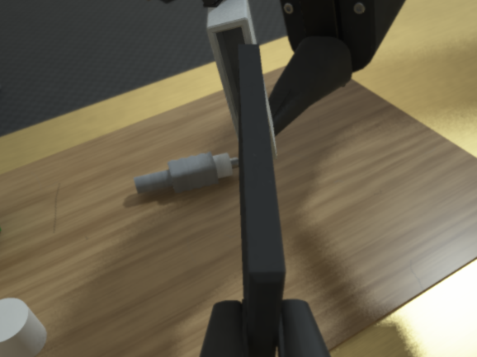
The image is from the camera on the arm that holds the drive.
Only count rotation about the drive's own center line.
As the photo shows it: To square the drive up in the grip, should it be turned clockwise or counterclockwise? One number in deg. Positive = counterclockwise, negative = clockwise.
0
